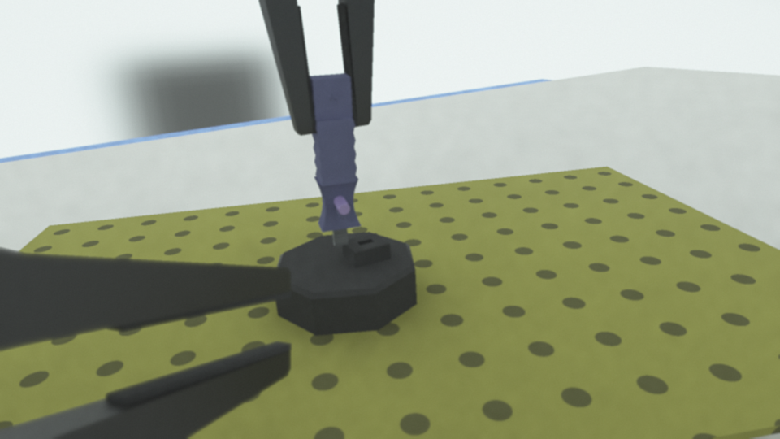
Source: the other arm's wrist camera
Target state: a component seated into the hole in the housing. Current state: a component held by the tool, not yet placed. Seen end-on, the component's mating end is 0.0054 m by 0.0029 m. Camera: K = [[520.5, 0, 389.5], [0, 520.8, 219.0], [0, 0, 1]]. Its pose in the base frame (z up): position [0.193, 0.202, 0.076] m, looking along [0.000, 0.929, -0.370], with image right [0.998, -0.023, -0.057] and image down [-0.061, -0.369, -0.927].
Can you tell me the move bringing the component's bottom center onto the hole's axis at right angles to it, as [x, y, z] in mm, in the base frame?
[9.8, 0.9, 0.0]
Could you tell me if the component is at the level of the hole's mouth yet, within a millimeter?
Yes
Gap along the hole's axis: 0.3 mm
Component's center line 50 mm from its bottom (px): [332, 118]
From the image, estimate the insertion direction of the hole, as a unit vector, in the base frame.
[0.00, 0.00, -1.00]
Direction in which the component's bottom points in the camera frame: [0.02, 0.90, 0.43]
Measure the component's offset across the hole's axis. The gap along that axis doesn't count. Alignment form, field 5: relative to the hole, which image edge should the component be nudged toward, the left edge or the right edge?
Right edge
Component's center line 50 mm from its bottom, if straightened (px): [328, 117]
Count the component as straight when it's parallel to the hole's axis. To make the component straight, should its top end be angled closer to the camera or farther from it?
It should be angled farther from the camera.
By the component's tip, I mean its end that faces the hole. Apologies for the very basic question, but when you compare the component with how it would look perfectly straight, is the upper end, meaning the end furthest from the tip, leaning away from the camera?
No
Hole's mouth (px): [365, 241]
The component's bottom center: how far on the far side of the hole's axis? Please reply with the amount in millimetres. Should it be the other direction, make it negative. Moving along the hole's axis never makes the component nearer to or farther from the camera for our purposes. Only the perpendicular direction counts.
-0.1
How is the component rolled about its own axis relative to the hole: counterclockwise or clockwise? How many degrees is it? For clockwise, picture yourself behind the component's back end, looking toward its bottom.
Can't tell exactly from this view: somewhere between 13.0 degrees clockwise and 21.0 degrees counterclockwise. I'd look again from closer, or from another side.
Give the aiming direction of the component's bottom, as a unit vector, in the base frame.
[-0.03, 0.06, -1.00]
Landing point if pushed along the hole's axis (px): [340, 244]
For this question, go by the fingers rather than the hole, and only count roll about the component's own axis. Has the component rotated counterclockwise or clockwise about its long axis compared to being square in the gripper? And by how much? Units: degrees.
Hard to tell from this view: probably between 36.0 degrees clockwise and 2.0 degrees clockwise. I'd look again from closer, or from another side.
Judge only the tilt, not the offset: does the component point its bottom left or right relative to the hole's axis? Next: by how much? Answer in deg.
Left, 1.7 degrees
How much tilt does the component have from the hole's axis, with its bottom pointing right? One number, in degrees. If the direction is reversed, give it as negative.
-1.7
